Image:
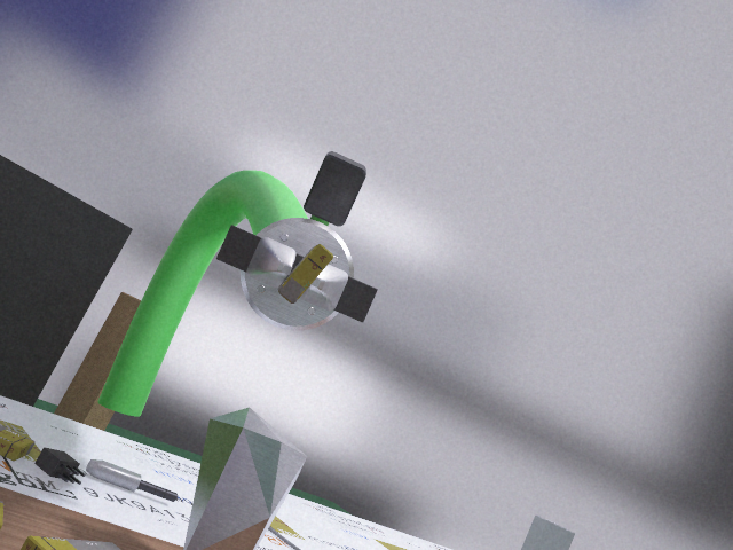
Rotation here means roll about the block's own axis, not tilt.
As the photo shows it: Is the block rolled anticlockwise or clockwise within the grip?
clockwise
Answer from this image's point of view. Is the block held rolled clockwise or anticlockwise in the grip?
clockwise
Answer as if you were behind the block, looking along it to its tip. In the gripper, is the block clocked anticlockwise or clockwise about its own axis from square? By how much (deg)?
17° anticlockwise
